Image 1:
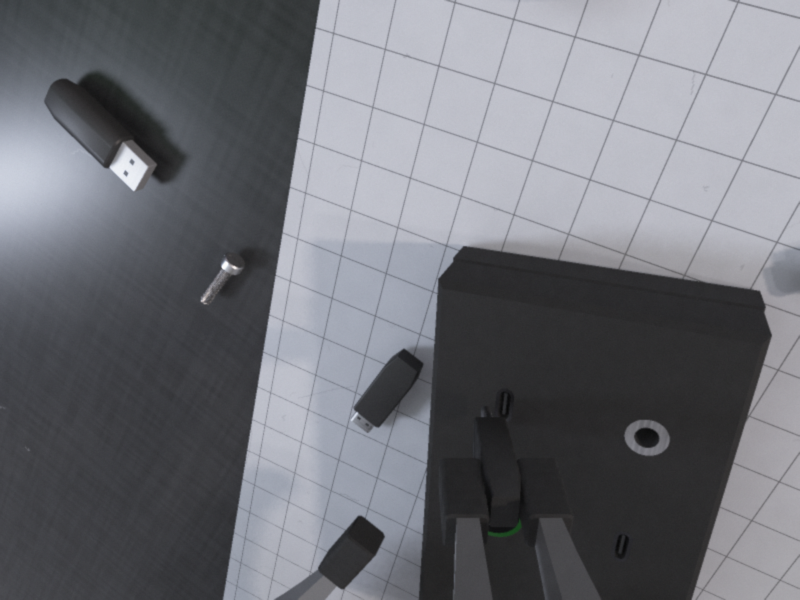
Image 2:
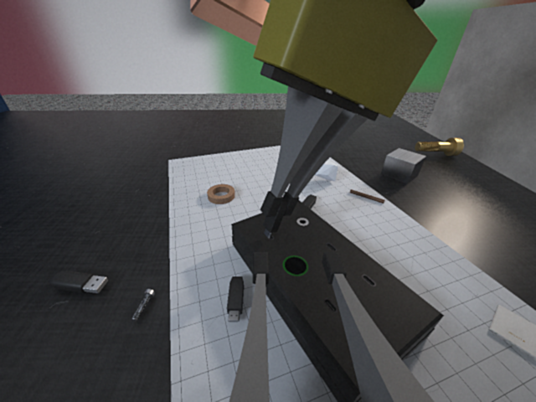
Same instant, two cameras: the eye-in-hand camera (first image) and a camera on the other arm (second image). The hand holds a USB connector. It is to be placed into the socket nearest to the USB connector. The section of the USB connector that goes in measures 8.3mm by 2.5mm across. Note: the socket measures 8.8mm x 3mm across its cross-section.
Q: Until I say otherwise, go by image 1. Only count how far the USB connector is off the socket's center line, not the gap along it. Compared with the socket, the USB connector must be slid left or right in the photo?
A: Right
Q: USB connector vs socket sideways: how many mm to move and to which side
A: 3.2 mm, right
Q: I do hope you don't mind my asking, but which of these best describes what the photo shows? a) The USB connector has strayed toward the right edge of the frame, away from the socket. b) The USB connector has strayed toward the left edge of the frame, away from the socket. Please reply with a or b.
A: b
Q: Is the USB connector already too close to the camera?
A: No
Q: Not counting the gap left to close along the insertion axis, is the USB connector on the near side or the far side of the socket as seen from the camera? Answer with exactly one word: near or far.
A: far
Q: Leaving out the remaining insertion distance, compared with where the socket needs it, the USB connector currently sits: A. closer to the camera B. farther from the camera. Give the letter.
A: B
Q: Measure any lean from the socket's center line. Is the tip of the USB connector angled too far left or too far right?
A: Too far left
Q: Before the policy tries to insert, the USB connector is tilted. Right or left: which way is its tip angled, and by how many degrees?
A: Left, 20 degrees
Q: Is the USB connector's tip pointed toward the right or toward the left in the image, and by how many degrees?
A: Toward the left, 20°
